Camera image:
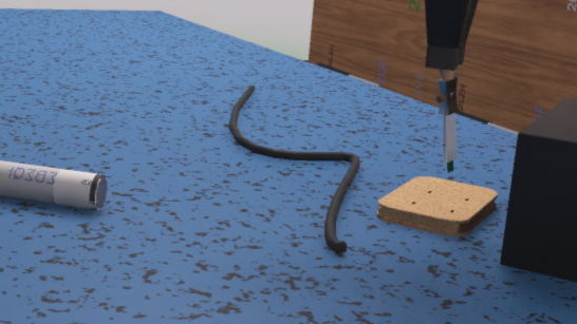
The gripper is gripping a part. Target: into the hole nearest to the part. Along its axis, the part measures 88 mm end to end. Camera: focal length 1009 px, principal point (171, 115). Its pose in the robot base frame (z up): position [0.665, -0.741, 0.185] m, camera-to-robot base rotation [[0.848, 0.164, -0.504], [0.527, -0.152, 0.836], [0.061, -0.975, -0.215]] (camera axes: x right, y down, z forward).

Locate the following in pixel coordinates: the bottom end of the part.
(450, 171)
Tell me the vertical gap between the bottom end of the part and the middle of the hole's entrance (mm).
24.4
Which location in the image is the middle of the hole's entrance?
(452, 211)
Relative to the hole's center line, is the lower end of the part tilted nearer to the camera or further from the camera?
further
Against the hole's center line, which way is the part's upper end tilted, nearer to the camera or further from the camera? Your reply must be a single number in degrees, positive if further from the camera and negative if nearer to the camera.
-9
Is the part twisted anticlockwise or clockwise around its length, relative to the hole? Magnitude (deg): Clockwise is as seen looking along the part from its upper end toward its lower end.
Can't tell exactly from this view: probably between 70 degrees clockwise and 9 degrees clockwise. I'd look again from closer, or from another side.
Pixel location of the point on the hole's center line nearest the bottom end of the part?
(457, 171)
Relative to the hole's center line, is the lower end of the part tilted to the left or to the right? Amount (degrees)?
8 degrees right
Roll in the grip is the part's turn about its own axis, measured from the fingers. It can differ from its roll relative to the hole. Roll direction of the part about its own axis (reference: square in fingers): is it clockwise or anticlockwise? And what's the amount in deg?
Unclear from this view: somewhere between 82 degrees clockwise and 21 degrees clockwise. A closer look or another angle would help.
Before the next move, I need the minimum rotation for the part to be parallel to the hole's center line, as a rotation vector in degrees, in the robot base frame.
[-11, 5, 0]
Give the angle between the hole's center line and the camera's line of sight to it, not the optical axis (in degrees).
74
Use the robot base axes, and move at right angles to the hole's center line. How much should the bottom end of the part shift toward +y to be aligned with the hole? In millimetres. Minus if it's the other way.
2.1
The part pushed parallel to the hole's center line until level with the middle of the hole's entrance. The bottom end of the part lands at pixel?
(445, 210)
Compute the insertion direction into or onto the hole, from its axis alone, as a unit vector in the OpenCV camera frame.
[-0.06, 0.97, 0.22]
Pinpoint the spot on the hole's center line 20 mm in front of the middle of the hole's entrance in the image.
(456, 179)
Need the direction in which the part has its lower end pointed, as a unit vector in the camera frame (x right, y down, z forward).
[0.12, 0.94, 0.32]
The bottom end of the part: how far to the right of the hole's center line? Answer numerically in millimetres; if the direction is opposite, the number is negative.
-3.8
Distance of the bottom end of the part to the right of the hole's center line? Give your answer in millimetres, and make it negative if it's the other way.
-3.8
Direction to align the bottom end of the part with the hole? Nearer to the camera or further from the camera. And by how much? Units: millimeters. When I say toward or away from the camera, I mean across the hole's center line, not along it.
Hard to tell from this view: probably between 4.0 mm nearer and 6.0 mm further. I'd look again from closer, or from another side.
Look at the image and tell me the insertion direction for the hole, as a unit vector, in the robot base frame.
[0.00, 0.00, -1.00]
